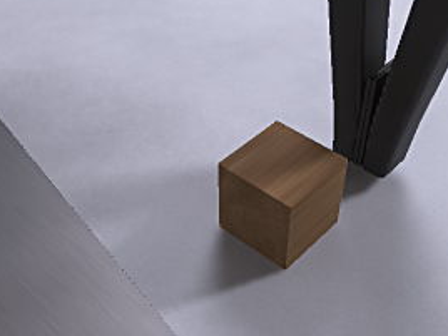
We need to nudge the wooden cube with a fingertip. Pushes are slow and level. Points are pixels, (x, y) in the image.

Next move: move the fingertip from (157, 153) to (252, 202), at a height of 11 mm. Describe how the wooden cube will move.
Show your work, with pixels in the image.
In the image, it goes mostly right.
The center of mass is at (281, 194). Projected to the push's height, it's at (280, 198).
The push's line passes below the center of mass.
Pushing right, below the center of mass, turns it counterclockwise.
Answer: It slides, and turns counterclockwise by about 20° (seen from above).
